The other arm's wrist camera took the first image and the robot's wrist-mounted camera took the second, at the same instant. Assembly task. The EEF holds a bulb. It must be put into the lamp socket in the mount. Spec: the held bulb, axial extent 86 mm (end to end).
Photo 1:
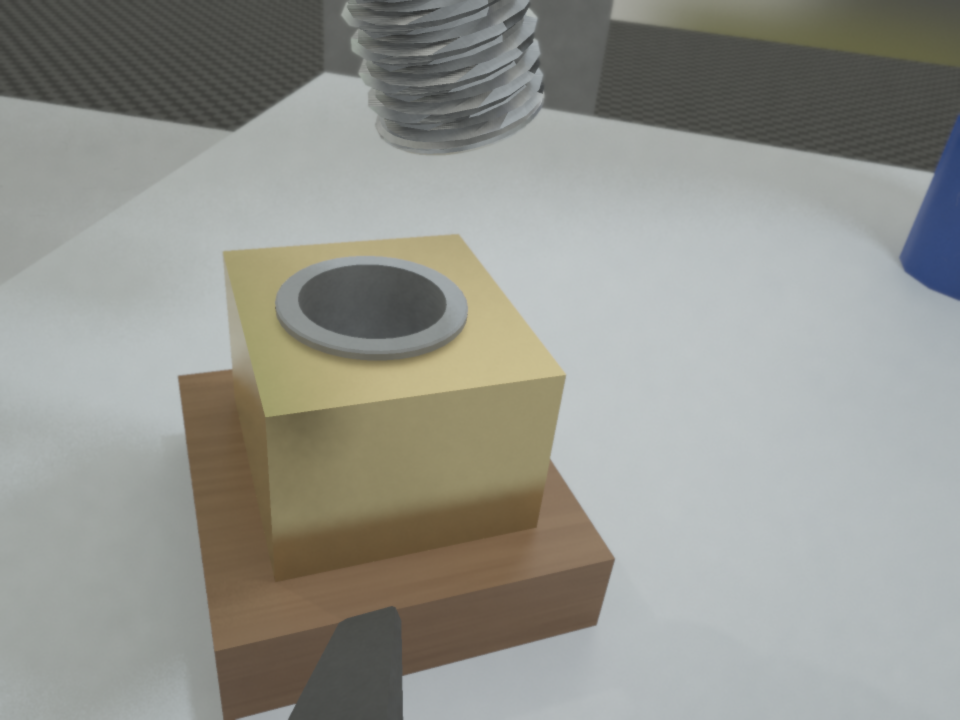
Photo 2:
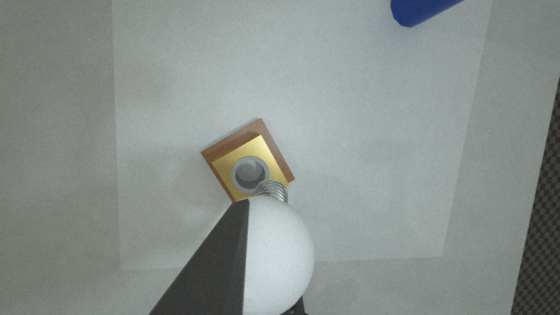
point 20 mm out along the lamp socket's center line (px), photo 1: [376, 194]
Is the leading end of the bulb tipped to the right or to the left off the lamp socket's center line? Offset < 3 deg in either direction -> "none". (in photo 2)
right
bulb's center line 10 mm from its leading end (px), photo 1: [447, 47]
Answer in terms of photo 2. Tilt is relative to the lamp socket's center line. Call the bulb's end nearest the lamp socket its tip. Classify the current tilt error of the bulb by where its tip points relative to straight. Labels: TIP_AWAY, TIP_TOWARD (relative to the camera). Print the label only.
TIP_TOWARD
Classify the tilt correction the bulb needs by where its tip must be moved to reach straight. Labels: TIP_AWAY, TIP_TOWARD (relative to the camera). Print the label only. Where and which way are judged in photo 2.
TIP_AWAY
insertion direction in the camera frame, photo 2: [-0.18, -0.16, 0.97]
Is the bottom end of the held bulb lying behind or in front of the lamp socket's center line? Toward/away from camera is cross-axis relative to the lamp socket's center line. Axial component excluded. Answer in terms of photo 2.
behind
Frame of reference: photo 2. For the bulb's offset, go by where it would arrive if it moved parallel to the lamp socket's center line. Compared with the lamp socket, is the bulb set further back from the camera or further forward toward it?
Further back
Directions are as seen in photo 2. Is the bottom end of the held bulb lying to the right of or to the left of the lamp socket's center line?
right
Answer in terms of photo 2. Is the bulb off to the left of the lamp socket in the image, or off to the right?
It's off to the right.
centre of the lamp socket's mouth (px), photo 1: [373, 299]
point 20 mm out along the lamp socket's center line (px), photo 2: [251, 180]
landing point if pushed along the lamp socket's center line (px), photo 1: [442, 327]
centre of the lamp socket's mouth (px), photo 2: [250, 174]
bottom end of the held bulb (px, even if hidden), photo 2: [271, 193]
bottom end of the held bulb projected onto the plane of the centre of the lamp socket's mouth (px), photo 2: [265, 180]
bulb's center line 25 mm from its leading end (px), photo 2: [267, 212]
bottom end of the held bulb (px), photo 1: [460, 113]
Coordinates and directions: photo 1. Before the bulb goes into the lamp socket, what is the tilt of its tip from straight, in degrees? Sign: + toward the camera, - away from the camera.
-8°
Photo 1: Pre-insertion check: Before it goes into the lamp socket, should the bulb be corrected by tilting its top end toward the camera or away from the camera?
Its top end should be tilted 8° away from the camera.
